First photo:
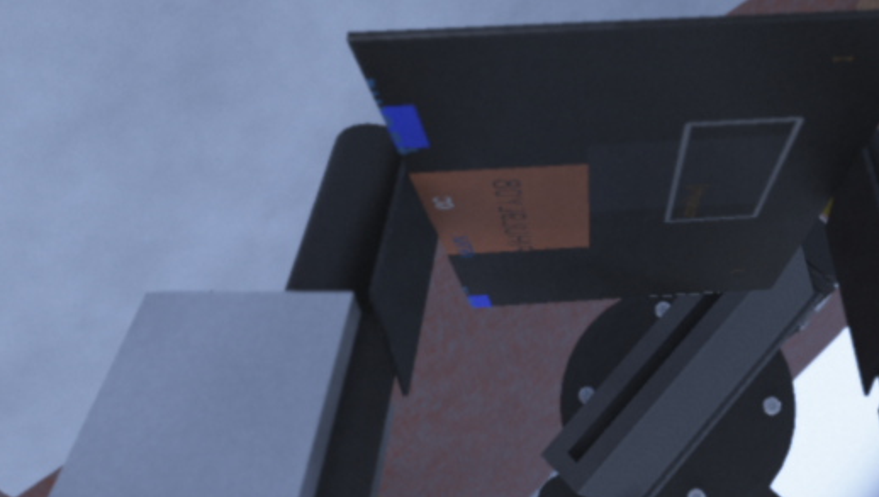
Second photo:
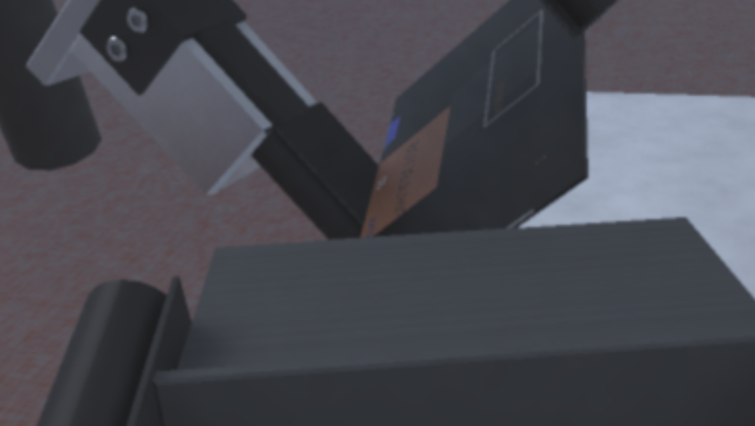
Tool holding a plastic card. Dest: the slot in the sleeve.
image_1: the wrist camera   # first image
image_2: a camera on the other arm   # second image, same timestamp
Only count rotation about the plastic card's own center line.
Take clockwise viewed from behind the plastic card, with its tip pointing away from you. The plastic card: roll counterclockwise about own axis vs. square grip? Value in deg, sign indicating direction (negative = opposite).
4

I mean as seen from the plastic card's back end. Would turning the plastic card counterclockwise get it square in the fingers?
no

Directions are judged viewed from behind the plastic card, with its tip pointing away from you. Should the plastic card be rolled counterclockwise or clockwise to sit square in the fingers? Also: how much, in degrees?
clockwise, 4°

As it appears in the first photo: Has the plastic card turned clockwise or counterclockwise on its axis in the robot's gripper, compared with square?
counterclockwise

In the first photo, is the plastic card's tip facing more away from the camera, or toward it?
away
